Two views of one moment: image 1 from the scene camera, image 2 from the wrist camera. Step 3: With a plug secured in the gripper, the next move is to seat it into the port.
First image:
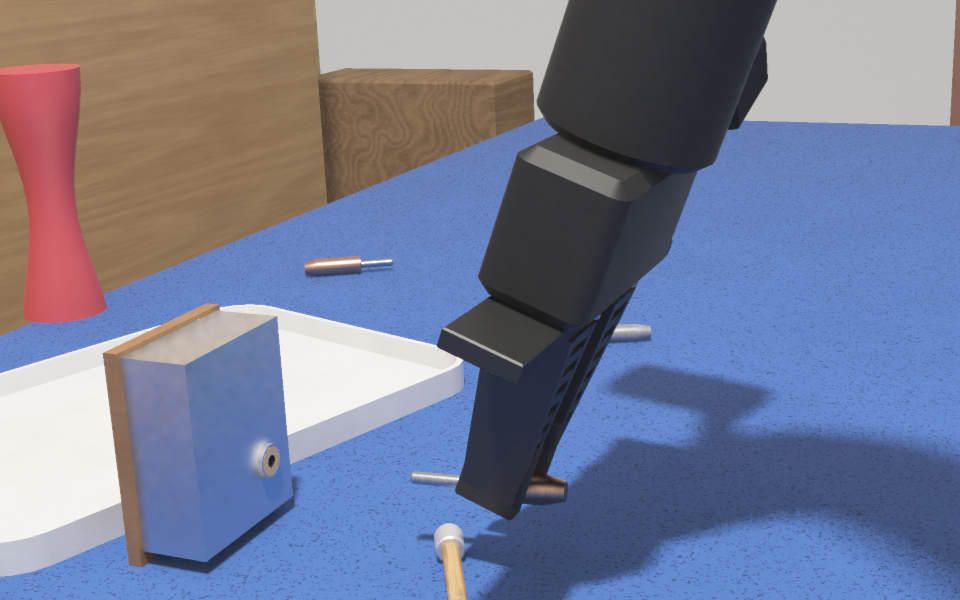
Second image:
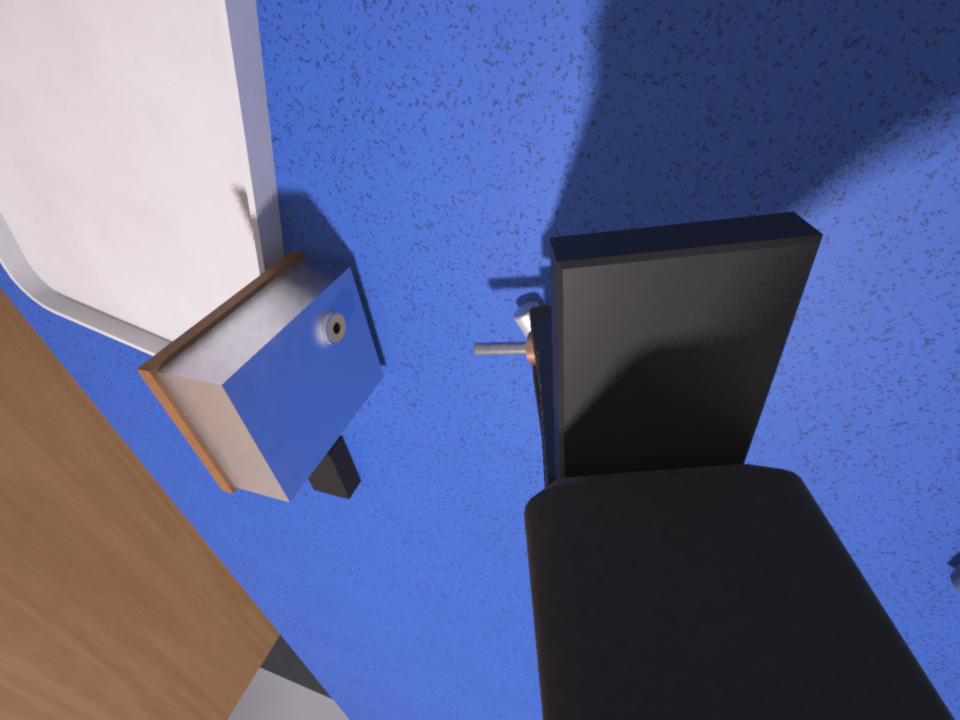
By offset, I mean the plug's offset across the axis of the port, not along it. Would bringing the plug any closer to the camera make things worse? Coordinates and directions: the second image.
Yes
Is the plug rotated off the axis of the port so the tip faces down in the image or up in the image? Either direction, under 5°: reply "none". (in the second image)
down
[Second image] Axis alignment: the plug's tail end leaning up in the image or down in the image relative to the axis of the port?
up
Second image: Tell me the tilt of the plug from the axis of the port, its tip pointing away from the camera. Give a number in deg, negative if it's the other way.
5
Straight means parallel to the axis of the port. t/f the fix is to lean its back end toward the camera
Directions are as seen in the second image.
false
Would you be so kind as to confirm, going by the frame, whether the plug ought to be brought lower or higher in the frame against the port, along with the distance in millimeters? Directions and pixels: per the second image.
Higher, 0.7 mm
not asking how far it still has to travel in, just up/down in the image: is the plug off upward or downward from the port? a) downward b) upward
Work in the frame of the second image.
a
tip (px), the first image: (412, 477)
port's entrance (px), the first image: (271, 461)
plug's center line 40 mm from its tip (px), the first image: (537, 488)
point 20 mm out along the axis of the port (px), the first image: (324, 468)
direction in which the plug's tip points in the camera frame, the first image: [-0.97, -0.06, 0.24]
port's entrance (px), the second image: (336, 328)
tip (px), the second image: (475, 349)
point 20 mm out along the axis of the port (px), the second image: (387, 335)
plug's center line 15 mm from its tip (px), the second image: (521, 348)
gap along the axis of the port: 51.3 mm
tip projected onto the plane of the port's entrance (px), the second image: (334, 330)
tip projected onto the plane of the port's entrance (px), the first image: (271, 457)
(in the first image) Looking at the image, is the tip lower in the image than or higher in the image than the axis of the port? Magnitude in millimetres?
higher, 1.0 mm
